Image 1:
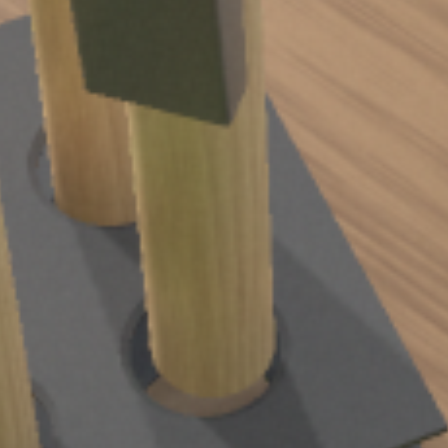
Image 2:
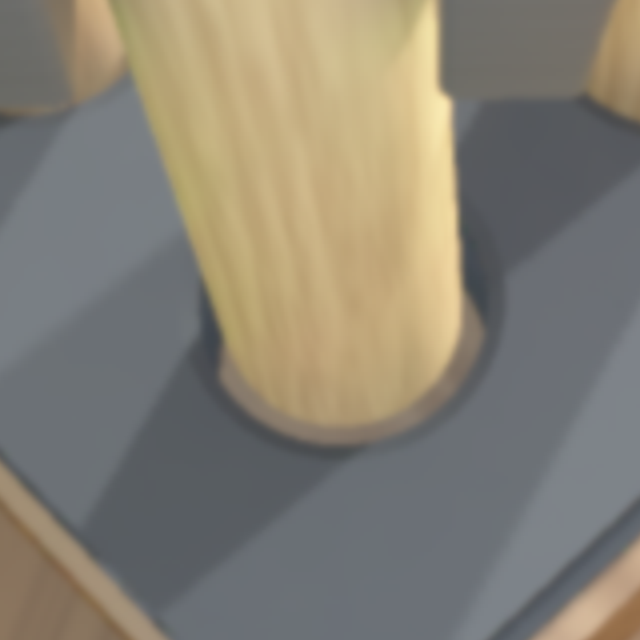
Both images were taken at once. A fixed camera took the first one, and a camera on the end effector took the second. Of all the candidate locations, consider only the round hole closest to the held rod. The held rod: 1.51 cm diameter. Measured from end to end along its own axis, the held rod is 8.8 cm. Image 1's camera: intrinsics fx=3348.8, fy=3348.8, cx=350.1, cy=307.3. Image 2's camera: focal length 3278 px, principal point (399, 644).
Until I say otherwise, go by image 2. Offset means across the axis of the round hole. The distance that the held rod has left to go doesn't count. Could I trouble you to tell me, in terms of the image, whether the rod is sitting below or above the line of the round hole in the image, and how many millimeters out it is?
Below, 1.0 mm
